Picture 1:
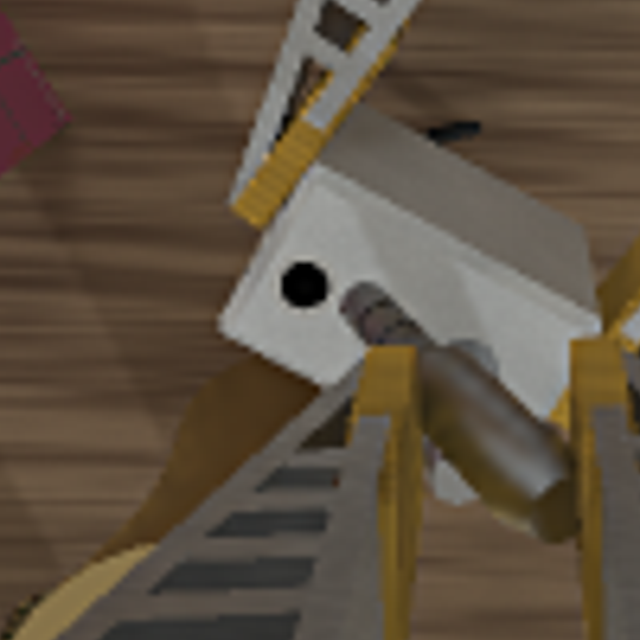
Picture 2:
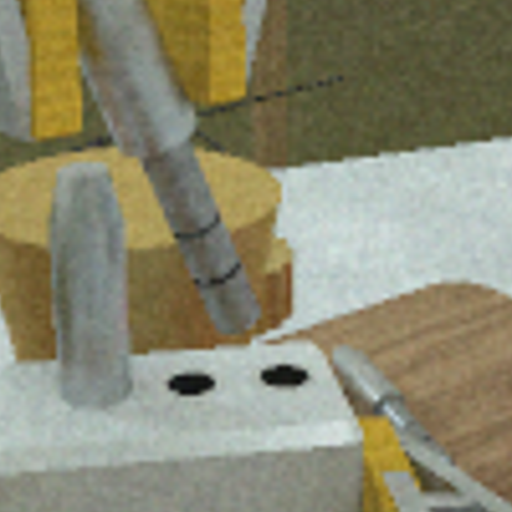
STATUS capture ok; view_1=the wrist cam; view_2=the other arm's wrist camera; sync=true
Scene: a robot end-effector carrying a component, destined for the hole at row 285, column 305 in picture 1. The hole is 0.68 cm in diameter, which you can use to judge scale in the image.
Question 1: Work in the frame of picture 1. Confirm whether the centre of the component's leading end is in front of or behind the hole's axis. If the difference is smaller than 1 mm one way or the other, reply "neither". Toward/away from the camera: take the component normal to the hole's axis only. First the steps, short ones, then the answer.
Picture 1: leading end at [361, 302], hole at [305, 285]
Picture 2: leading end at [239, 322], hole at [284, 376]
Let g be the gap along the axis, d the offset away from picture 1's camera, and s the offset to the right in picture 1
s ≈ 8.0 mm
In picture 1 it looks -0.4 mm out along the axis: 0.37 g + 0.93 d - 0.05 s = -0.4
In picture 2 it looks 6.9 mm out along the axis: 0.89 g + 0.42 d - 0.17 s = 6.9
Solving: g = 11.4 mm, d = -4.5 mm
So: in front

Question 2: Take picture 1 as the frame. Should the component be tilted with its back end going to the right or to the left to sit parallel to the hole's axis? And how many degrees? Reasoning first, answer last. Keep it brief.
Leading end at [361, 302]
50 mm back along its center line: [513, 461]
If it were straight, that would be at [311, 488]
The difference has a component of 186.0 px to the right
At about 10.03 px/mm, that's 186.0 / 10.03 = 18.5 mm
Its back end leans asin(18.5 / 50) = 22° that way, so its leading end points to the left
So: left, 22 degrees

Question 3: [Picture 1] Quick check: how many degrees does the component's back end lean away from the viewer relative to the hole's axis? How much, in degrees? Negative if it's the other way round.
-8
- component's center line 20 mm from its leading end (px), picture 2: [186, 201]
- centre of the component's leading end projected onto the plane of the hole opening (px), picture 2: [241, 401]
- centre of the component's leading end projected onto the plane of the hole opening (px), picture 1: [369, 273]

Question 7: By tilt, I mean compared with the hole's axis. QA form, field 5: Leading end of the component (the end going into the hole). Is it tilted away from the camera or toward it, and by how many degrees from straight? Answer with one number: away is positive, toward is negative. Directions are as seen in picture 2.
16°

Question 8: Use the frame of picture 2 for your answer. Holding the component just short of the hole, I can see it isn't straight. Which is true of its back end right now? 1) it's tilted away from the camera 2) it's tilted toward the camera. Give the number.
2

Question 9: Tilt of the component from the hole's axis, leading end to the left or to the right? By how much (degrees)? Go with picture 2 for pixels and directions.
right, 17 degrees

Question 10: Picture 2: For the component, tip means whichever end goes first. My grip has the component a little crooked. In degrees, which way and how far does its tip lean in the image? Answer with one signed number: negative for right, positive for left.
-17°

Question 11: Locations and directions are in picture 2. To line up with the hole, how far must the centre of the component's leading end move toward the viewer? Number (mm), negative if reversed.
-7.0

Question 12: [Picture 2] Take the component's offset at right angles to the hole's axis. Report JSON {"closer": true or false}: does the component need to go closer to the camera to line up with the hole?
{"closer": false}
